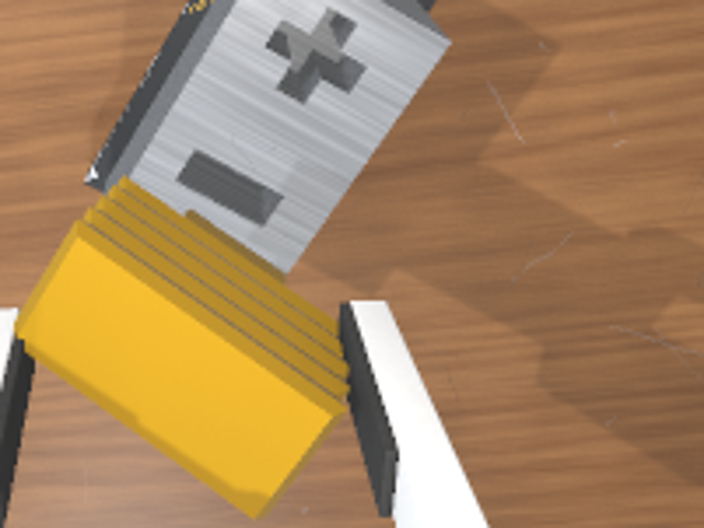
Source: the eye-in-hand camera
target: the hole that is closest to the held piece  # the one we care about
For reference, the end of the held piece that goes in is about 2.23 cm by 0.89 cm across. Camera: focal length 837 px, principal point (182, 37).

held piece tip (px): (226, 257)
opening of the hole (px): (229, 188)
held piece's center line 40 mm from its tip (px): (173, 362)
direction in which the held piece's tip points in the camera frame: [0.25, -0.14, 0.96]
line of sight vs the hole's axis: 27 degrees
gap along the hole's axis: 25.0 mm
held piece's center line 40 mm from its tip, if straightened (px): (225, 404)
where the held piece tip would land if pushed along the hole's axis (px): (227, 196)
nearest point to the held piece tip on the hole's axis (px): (229, 248)

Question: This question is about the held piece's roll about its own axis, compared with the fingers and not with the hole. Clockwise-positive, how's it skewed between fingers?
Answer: +32°

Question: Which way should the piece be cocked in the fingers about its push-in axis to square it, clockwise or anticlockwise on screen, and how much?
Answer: anticlockwise, 32°

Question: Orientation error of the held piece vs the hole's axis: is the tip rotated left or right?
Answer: right

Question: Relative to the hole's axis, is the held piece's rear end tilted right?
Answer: no

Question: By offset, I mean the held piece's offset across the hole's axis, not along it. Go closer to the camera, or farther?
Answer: Closer.

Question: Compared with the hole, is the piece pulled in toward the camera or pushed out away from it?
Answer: Pushed out

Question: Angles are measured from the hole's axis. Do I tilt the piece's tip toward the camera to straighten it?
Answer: Yes.

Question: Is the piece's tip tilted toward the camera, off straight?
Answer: No.

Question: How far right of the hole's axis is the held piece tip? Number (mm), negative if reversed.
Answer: -0.5
